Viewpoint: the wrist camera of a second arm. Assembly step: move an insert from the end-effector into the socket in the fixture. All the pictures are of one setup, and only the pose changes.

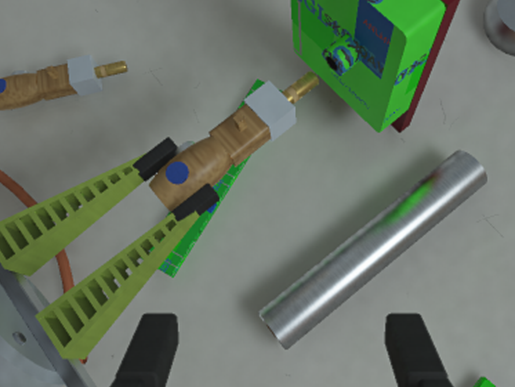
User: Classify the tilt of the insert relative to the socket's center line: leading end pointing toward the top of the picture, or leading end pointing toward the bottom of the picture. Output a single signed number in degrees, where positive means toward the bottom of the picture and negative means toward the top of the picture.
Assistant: 0.0

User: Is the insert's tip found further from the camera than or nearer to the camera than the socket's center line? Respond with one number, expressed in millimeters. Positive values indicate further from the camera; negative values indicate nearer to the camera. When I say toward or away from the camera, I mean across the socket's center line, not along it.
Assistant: 0.0

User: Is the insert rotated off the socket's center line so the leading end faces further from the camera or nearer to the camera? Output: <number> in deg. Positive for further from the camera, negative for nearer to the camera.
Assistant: 0.0

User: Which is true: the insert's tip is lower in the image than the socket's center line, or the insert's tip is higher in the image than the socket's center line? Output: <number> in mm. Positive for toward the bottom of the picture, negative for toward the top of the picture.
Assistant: 0.0
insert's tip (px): (314,77)

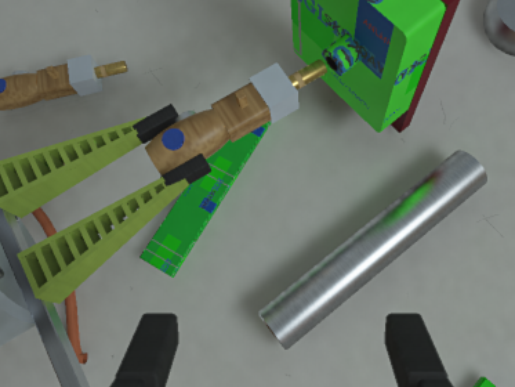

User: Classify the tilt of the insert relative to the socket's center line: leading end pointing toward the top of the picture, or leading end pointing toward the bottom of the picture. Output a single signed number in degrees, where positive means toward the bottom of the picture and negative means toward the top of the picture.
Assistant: 8.1

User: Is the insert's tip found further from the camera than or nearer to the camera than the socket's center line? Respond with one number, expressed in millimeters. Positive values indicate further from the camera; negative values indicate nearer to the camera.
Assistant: 0.4

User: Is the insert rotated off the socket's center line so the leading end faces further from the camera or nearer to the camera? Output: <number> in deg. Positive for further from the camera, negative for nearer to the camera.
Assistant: -3.6

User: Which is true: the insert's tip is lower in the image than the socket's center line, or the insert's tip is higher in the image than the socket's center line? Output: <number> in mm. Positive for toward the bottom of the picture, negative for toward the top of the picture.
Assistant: -1.5
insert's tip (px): (322,66)

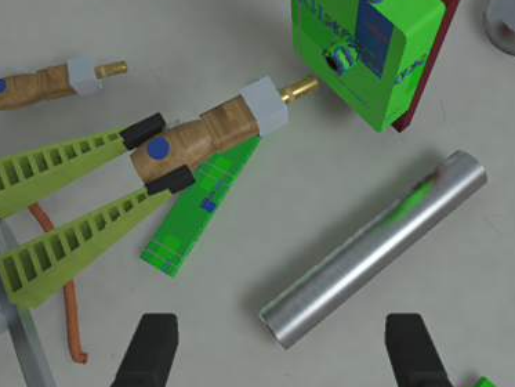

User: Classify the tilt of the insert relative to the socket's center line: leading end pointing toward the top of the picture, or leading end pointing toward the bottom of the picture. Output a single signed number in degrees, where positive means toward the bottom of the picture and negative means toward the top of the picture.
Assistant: 11.0

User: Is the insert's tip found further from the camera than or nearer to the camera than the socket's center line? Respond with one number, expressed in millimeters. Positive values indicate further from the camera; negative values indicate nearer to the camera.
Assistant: -1.6

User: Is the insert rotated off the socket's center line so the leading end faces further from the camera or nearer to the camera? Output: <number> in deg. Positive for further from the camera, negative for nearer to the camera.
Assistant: -4.6

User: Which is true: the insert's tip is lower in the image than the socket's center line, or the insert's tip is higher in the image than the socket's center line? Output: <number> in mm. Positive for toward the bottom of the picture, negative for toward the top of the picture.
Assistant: 1.4
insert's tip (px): (314,80)

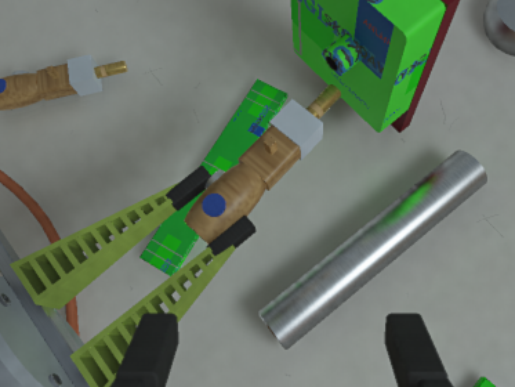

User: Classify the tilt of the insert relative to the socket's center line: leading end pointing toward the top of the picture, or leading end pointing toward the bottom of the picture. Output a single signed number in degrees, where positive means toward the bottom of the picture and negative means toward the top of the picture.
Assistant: -6.8

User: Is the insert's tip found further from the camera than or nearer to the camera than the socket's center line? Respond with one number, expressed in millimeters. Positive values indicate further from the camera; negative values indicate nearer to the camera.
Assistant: -5.2

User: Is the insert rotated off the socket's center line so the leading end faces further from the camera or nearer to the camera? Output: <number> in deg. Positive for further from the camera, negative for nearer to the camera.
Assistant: 2.8

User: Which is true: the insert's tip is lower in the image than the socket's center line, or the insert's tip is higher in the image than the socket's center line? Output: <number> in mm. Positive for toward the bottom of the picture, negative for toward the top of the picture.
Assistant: 9.9
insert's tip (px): (335,90)

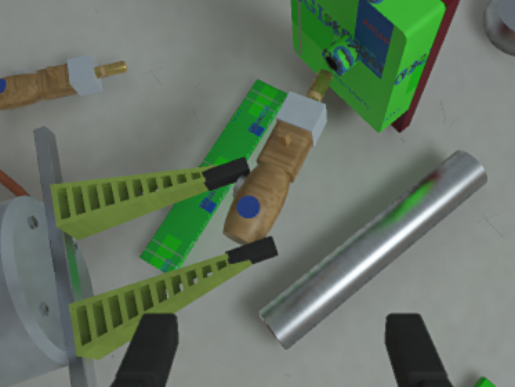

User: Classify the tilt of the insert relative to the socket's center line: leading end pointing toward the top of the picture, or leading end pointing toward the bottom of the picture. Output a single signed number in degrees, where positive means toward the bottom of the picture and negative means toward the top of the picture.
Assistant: -21.1

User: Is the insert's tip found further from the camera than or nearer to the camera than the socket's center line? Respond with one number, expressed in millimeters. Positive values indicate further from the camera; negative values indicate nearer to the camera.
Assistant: 3.7

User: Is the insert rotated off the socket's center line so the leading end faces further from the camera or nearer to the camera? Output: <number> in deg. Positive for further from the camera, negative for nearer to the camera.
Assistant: 11.1

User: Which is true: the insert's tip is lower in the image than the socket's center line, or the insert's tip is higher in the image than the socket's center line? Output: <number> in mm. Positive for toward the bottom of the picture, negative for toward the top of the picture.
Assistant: 2.1
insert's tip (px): (325,74)

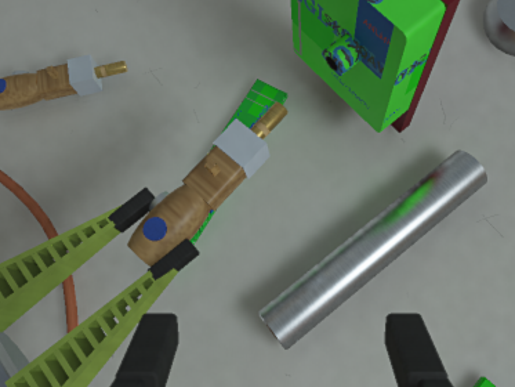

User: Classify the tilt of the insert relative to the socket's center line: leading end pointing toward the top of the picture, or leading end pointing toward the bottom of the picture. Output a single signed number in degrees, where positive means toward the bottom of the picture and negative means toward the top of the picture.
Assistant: -7.9

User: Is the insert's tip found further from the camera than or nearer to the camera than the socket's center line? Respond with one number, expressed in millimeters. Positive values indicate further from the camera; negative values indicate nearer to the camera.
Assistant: -2.6

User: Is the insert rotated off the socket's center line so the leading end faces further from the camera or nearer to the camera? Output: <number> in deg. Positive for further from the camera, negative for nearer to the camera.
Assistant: 1.7

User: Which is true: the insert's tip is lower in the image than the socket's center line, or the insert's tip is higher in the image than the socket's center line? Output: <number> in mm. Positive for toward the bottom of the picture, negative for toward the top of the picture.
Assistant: 1.7
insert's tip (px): (282,107)

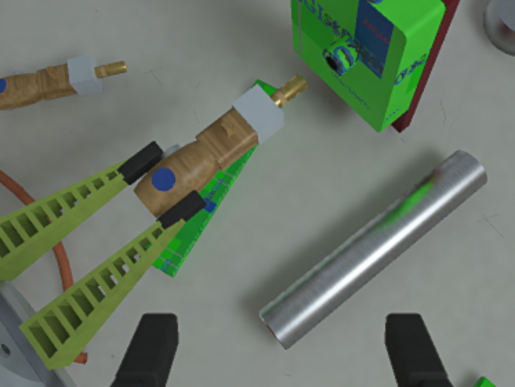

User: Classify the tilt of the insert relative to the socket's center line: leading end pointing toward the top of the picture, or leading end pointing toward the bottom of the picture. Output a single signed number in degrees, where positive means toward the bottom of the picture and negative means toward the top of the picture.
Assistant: 0.0

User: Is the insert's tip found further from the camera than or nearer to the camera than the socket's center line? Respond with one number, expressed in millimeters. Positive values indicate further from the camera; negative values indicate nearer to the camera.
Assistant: -2.3

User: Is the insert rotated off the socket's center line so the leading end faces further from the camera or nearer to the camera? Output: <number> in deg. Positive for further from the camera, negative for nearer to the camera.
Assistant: 0.0

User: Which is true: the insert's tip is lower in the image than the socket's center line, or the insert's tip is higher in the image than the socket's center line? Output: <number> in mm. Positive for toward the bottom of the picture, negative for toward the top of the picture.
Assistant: -2.0
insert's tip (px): (302,80)

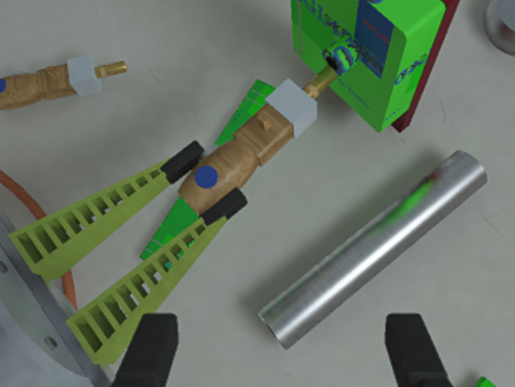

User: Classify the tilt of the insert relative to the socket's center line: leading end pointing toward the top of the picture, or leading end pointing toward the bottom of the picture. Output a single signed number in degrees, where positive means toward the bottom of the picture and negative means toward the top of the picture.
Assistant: -4.4

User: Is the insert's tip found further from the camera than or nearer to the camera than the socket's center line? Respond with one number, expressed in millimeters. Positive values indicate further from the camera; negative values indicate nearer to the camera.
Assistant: -1.3

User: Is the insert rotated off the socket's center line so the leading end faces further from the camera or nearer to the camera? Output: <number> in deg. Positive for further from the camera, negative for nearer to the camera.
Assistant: 1.9

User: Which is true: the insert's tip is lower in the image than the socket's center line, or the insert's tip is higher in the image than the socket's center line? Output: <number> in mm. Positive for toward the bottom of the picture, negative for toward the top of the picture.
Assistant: 2.8
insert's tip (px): (331,71)
